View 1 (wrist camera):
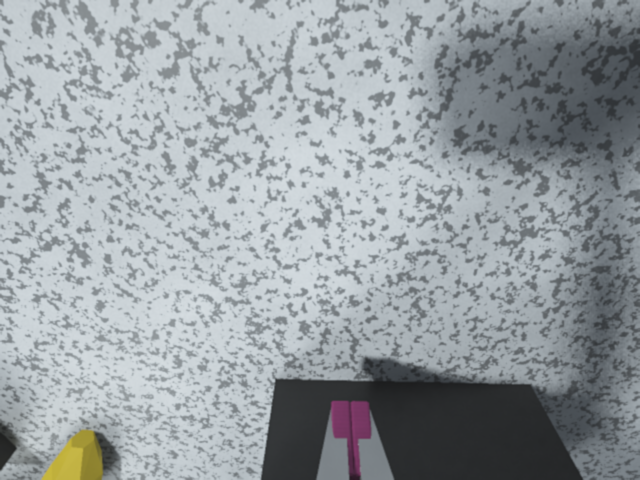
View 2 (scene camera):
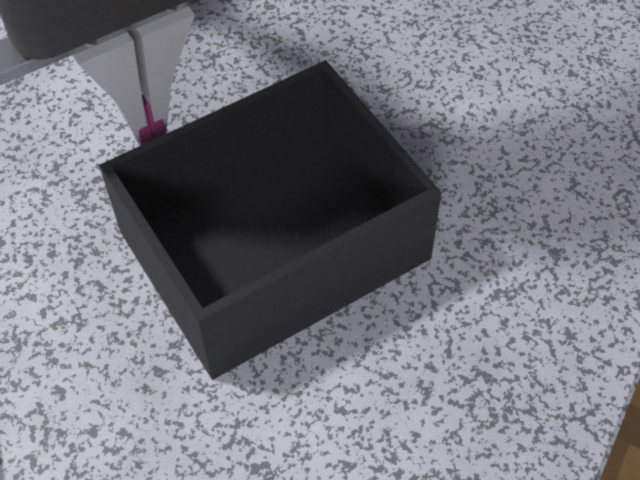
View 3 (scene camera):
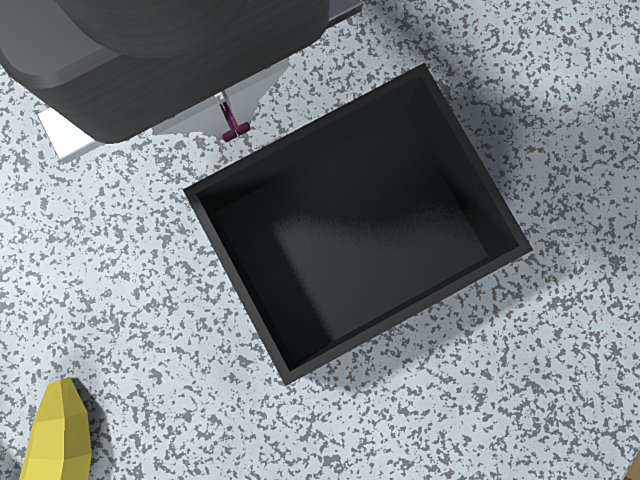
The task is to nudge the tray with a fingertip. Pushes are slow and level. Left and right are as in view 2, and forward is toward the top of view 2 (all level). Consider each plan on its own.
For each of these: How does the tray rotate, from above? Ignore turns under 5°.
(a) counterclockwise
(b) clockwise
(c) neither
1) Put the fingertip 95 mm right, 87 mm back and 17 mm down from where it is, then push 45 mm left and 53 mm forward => c
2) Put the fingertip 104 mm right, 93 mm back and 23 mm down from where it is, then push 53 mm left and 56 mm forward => c
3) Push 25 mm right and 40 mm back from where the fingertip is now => a
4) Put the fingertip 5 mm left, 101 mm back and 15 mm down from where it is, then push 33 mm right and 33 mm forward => c
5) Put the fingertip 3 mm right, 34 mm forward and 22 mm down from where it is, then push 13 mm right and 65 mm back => a
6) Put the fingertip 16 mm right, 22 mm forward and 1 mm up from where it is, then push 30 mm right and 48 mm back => c
